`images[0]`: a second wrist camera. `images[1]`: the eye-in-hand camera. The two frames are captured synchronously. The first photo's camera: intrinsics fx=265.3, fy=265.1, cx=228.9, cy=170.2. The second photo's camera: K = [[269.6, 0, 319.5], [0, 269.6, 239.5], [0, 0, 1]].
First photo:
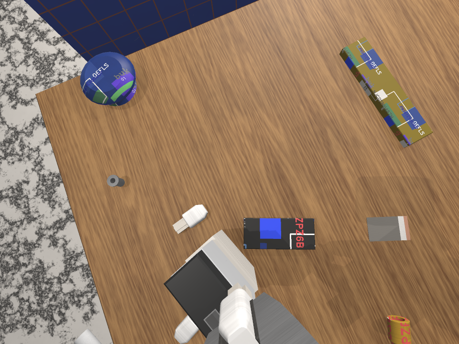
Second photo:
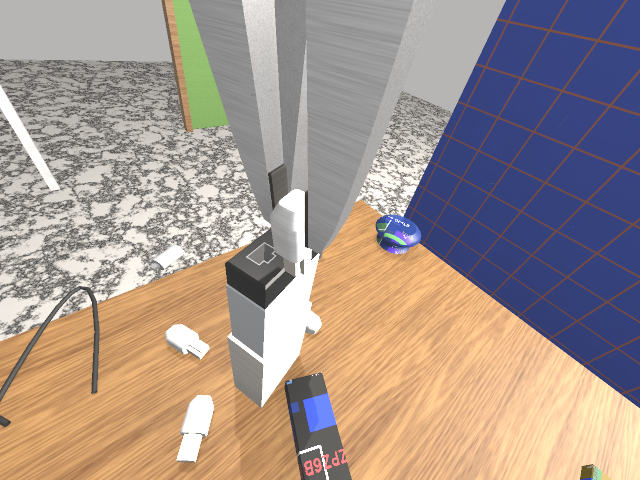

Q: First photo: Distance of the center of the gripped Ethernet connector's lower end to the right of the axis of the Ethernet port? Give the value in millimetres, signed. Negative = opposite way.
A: +8.8
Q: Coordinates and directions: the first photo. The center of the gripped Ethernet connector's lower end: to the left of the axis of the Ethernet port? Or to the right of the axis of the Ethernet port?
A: Right
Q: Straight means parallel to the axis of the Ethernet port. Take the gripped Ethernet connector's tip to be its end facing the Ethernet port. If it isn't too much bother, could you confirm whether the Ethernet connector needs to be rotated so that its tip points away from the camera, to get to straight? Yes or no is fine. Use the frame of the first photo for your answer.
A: Yes
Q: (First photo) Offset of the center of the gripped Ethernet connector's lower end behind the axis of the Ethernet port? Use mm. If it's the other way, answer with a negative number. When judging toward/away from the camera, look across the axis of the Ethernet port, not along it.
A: -16.7
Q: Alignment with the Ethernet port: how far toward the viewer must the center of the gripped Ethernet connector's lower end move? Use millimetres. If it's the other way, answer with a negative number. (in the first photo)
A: -16.7
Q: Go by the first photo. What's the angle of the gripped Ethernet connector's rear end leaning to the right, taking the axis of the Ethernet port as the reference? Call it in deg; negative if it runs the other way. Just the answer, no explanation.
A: +4
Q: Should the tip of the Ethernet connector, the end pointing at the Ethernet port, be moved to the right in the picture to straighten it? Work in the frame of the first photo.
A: Yes
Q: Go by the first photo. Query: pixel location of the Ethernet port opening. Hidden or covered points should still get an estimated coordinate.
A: x=217, y=324
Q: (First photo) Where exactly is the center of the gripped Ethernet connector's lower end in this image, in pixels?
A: x=239, y=294
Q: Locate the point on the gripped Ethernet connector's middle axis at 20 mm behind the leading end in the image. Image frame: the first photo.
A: x=241, y=315
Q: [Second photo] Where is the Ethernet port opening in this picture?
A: x=261, y=253
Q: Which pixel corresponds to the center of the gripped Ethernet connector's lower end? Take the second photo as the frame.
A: x=298, y=265
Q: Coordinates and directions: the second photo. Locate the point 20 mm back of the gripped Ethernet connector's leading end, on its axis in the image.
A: x=296, y=237
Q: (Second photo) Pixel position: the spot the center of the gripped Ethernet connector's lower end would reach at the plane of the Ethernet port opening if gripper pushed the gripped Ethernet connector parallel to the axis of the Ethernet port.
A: x=297, y=267
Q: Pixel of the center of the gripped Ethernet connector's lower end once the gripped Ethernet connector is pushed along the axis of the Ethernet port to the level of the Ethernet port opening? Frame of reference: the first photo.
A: x=239, y=294
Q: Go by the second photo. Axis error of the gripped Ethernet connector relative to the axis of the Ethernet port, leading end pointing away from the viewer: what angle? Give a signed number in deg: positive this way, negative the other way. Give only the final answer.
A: +5
